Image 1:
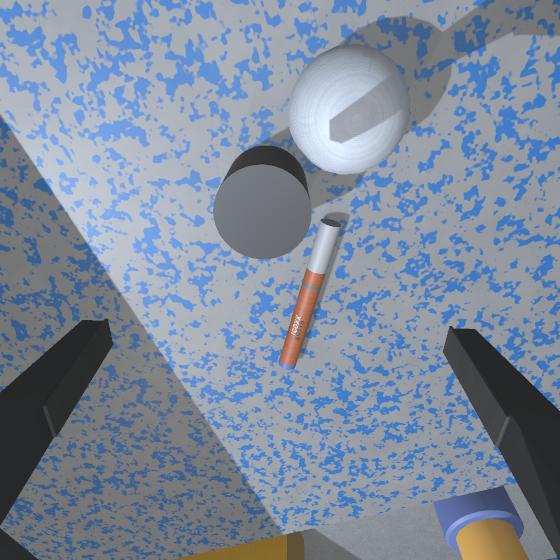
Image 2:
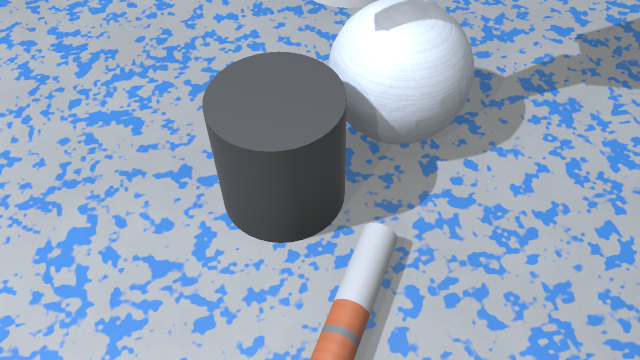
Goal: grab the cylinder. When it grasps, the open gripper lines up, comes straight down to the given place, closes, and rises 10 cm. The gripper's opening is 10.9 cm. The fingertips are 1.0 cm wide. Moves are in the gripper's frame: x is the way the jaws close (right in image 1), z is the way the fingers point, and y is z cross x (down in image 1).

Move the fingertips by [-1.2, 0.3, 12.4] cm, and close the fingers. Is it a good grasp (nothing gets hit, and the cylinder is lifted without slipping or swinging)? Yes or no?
No

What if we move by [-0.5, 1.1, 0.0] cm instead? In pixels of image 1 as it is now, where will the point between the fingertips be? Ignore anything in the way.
[263, 360]

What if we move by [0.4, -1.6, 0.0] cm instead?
[292, 293]

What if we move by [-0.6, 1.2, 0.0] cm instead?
[260, 363]

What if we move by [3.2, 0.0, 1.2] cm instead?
[369, 317]

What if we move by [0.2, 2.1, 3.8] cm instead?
[282, 323]

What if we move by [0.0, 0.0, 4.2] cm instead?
[279, 275]

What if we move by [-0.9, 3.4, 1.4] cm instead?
[255, 383]
